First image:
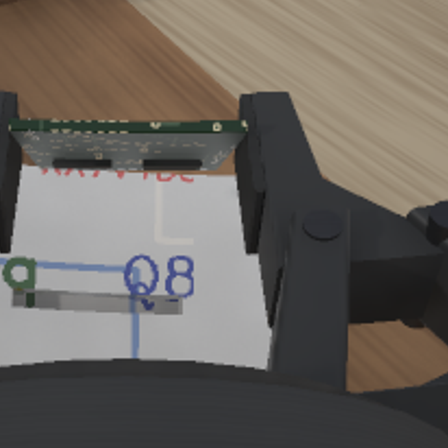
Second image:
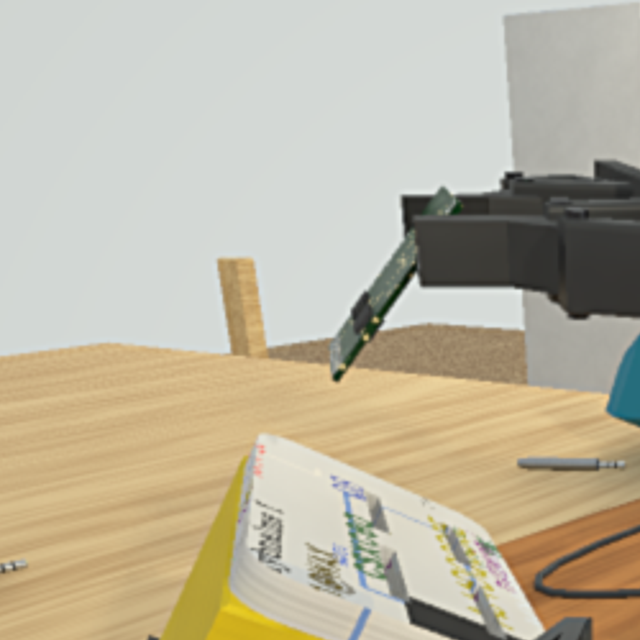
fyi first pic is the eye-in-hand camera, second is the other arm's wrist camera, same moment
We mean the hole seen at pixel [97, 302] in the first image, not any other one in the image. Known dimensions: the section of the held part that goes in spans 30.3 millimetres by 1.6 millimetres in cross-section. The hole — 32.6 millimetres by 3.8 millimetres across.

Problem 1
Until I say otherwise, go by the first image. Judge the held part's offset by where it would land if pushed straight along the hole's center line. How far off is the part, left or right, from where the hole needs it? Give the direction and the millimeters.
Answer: 3.0 mm right

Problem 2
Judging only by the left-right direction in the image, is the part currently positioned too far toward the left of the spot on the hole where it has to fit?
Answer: No

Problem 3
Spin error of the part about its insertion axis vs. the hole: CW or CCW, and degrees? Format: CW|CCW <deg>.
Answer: CCW 2

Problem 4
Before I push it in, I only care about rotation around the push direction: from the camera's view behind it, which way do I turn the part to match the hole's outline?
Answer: Clockwise

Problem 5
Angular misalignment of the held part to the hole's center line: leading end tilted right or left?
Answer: Right

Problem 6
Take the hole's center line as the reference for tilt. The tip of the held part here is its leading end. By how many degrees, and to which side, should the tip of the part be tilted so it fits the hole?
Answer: 6° to the left

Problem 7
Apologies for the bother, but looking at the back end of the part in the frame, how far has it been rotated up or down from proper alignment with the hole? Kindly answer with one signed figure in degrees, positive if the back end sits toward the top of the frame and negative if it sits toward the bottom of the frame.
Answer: -9°

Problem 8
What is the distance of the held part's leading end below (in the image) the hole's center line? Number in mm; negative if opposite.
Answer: -20.8

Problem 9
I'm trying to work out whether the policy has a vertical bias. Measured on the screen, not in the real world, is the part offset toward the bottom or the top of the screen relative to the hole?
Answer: Top
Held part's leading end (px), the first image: (128, 166)
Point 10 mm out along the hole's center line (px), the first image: (101, 295)
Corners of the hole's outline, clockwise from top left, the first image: (12, 287), (183, 295), (183, 314), (11, 306)
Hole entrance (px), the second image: (376, 511)
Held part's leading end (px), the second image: (332, 363)
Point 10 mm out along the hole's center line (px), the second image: (395, 471)
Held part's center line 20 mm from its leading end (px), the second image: (386, 287)
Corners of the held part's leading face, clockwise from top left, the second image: (328, 345), (335, 349), (337, 383), (330, 379)
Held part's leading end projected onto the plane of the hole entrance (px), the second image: (283, 470)
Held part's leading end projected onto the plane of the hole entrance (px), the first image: (115, 200)
